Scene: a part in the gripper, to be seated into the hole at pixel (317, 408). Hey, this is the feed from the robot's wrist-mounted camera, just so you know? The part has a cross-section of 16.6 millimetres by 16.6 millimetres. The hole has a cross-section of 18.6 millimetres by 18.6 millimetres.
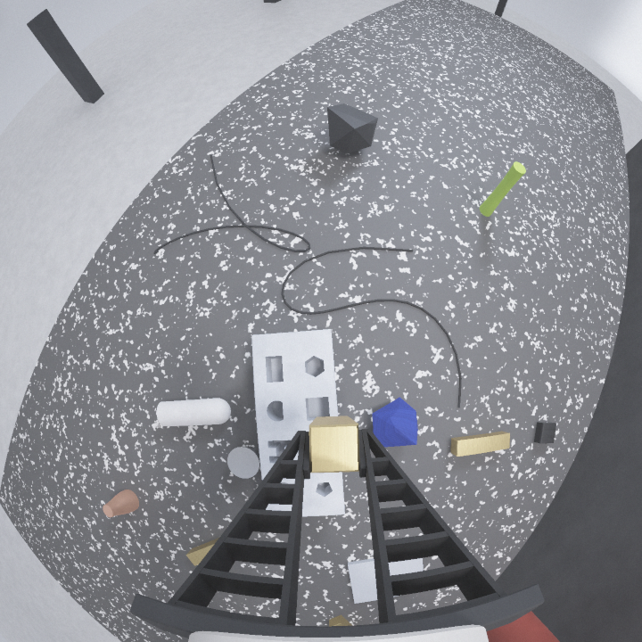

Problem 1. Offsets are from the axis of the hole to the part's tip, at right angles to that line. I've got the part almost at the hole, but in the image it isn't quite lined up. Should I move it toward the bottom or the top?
top
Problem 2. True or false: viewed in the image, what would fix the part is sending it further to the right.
False
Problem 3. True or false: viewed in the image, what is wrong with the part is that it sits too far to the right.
True
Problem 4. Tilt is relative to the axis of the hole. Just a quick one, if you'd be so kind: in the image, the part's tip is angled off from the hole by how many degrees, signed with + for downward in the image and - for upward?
+4°
